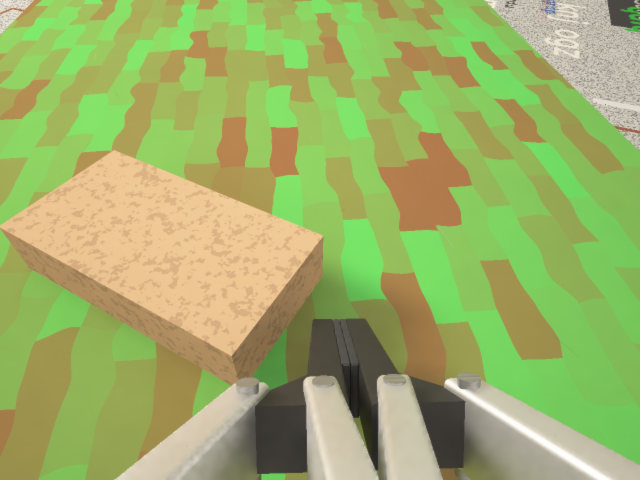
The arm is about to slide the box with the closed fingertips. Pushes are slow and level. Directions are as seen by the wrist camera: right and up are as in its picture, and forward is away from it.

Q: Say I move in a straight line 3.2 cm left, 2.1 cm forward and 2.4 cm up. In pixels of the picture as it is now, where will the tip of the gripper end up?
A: (249, 263)

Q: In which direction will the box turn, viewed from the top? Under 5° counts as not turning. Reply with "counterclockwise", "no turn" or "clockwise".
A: counterclockwise

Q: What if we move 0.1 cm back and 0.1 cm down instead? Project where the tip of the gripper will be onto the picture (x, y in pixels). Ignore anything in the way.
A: (339, 342)
